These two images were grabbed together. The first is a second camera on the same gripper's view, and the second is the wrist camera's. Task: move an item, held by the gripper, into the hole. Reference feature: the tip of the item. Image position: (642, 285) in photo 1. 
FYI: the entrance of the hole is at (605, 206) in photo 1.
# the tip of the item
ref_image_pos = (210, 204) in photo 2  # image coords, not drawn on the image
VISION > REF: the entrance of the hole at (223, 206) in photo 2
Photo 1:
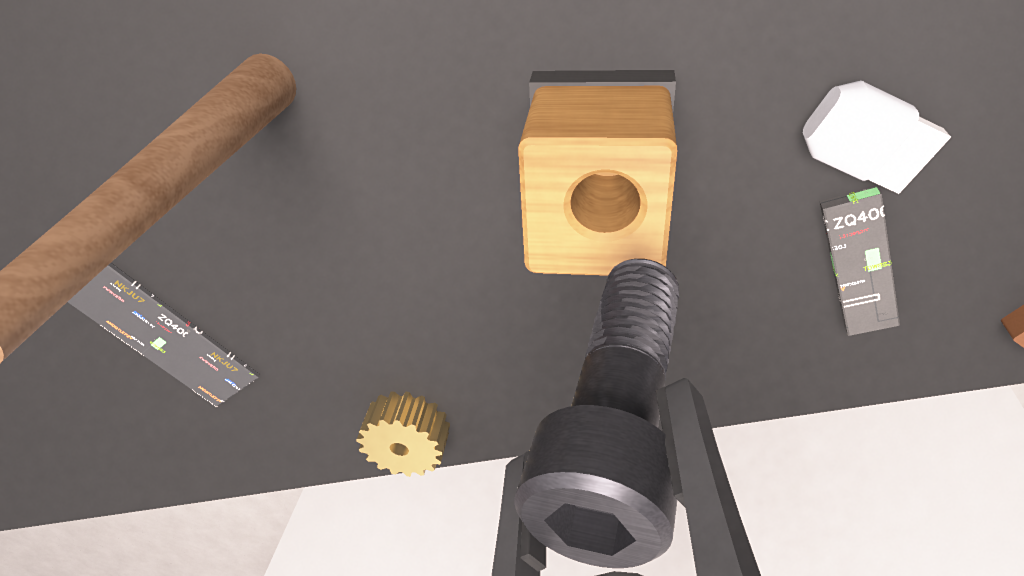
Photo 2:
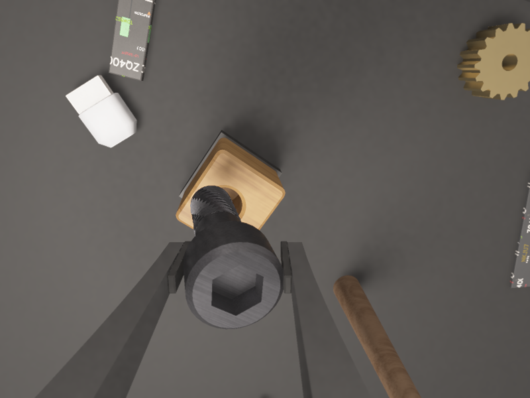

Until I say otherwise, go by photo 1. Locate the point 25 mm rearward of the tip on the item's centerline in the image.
(628, 350)
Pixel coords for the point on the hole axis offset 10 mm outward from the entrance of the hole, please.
(604, 224)
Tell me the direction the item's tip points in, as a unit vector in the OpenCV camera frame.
[0.28, -0.64, 0.72]
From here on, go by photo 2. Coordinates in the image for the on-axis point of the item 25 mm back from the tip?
(217, 225)
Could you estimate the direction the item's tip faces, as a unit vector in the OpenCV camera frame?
[-0.24, -0.35, 0.91]
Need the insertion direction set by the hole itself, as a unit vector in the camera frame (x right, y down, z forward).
[-0.09, -0.32, 0.94]
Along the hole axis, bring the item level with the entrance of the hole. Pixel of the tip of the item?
(213, 186)
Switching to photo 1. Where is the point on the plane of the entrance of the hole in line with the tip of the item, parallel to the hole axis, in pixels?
(641, 226)
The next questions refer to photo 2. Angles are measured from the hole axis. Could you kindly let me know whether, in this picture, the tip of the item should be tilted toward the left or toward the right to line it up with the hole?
The tip should be tilted toward the right.
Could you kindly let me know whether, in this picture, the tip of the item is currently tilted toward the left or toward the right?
The tip is tilted toward the left.
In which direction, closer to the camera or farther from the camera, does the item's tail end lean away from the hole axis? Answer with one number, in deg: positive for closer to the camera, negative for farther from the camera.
-1
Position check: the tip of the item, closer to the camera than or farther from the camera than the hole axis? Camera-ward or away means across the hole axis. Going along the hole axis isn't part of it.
Closer
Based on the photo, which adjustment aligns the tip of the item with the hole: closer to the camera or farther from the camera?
Farther
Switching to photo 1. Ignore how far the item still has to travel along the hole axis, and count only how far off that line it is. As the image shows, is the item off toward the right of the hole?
Yes
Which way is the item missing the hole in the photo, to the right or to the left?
It's missing it to the right.
